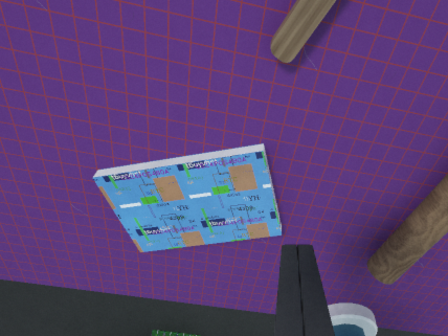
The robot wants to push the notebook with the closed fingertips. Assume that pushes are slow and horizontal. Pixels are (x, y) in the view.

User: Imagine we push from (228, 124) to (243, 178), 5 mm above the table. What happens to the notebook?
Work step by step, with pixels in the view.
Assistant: In the view, it goes mostly down.
The center of mass is at (194, 204).
The push's line passes right of the center of mass.
Pushing down, right of the center of mass, turns it clockwise.
Answer: It slides, and turns clockwise by about 15° (seen from above).
